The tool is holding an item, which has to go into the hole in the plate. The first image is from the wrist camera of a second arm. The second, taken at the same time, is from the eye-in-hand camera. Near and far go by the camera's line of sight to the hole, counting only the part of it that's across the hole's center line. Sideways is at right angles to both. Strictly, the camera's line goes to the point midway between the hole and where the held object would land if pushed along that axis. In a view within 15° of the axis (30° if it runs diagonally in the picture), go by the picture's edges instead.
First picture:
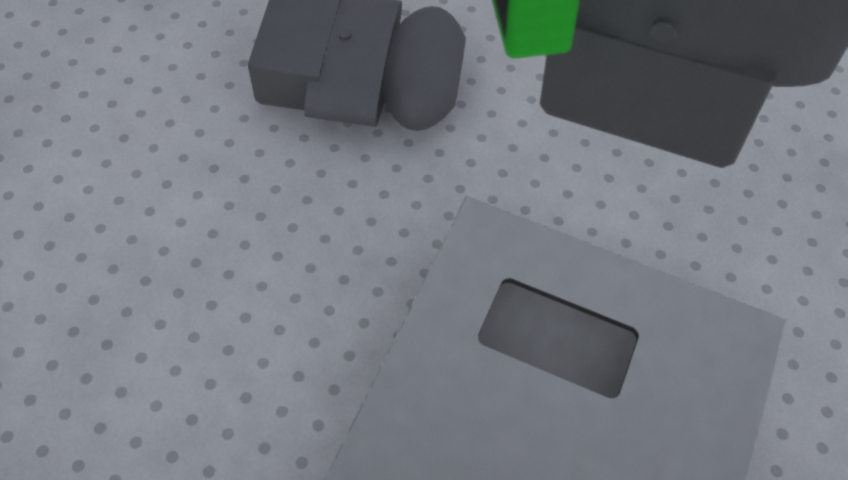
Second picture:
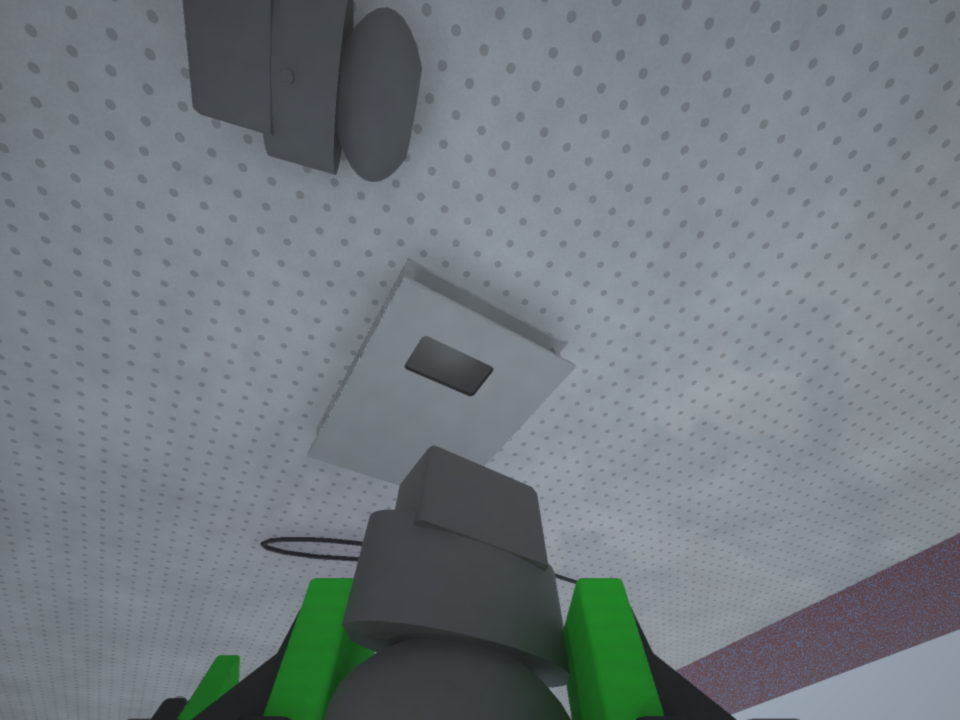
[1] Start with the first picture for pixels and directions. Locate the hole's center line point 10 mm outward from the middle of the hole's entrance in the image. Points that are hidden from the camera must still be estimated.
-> (567, 317)

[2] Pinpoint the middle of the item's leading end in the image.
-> (645, 105)

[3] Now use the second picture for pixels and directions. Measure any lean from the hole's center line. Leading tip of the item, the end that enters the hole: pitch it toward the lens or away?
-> Toward the lens

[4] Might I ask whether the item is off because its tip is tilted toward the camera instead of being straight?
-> No

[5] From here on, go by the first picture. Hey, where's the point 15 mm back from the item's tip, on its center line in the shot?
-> (666, 35)

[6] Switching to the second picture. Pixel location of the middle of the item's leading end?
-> (469, 485)

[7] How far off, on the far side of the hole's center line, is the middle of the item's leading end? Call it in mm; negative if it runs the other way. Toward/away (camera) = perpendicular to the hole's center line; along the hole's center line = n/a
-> -11.5

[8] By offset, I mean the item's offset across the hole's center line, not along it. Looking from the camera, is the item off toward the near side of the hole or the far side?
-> Near side

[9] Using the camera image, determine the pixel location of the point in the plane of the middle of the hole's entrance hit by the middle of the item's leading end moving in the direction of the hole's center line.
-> (460, 343)

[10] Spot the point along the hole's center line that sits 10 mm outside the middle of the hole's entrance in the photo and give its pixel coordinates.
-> (449, 383)

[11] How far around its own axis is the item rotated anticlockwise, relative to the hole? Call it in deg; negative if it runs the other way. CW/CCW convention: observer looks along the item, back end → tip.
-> 0.0

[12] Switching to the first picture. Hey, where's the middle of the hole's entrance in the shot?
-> (558, 336)

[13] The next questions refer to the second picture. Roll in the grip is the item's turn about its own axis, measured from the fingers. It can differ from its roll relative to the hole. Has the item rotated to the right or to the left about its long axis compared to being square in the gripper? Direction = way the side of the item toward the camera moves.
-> right

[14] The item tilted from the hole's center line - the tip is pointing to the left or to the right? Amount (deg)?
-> 3.7 degrees right

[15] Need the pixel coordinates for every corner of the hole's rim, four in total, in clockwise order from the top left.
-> (423, 334), (495, 368), (472, 397), (402, 367)

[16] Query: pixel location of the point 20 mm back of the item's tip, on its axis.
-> (467, 565)

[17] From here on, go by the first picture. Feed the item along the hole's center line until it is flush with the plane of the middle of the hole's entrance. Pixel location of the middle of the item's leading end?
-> (568, 287)

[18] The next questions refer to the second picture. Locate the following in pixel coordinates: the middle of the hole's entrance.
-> (449, 368)

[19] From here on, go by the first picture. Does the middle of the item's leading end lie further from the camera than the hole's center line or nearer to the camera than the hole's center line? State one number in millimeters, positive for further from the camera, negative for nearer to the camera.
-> 12.2

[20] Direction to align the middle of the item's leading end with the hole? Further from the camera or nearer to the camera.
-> nearer
